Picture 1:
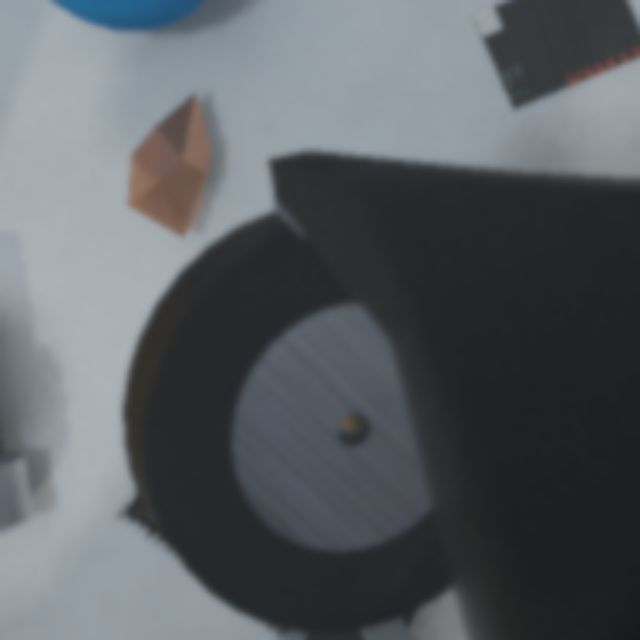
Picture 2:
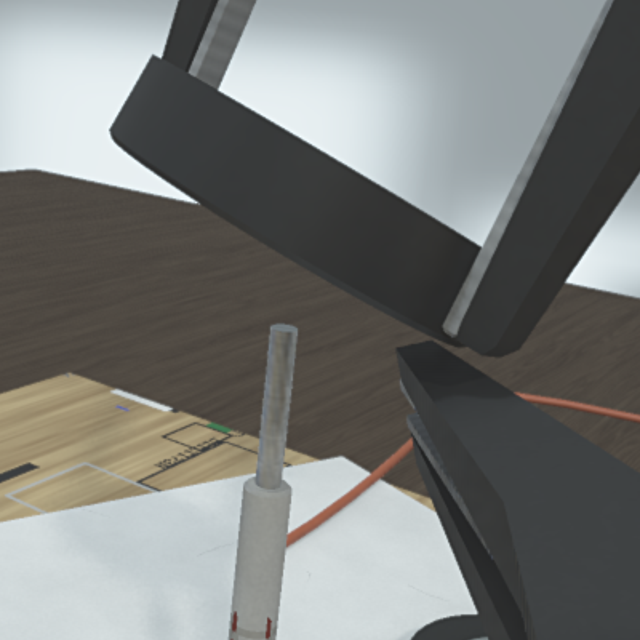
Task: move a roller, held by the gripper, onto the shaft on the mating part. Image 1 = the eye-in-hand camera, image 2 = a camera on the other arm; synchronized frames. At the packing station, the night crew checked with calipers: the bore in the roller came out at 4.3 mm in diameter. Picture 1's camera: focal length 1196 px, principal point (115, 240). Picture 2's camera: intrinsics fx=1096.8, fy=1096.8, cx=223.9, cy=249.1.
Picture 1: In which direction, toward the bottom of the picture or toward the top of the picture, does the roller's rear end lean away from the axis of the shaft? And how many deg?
9° down

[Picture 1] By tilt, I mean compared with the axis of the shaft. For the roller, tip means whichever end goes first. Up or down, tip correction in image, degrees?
Down 9°

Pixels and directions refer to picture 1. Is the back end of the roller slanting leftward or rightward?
It slants rightward.

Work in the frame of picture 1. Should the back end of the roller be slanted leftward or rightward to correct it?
It should be slanted leftward.

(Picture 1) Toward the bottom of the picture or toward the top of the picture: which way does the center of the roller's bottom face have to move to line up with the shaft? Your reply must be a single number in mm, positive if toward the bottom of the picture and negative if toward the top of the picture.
-13.2

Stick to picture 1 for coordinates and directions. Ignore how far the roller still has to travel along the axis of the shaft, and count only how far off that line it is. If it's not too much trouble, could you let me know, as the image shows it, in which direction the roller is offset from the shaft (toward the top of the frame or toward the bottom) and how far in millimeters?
Toward the bottom of the frame, 13.2 mm
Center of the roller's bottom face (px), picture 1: (317, 401)
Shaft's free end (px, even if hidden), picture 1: (395, 292)
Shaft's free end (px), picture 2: (284, 328)
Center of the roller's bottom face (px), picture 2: (287, 239)
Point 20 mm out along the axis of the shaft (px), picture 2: (298, 192)
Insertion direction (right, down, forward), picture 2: [-0.09, 0.97, 0.21]
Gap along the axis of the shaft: 16.5 mm
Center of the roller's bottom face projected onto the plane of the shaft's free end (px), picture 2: (274, 363)
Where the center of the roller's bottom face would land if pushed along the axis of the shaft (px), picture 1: (320, 384)

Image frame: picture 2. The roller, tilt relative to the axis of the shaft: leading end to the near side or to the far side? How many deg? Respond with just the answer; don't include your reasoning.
7° to the near side

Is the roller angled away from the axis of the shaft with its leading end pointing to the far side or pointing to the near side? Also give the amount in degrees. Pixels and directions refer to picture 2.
7° to the near side
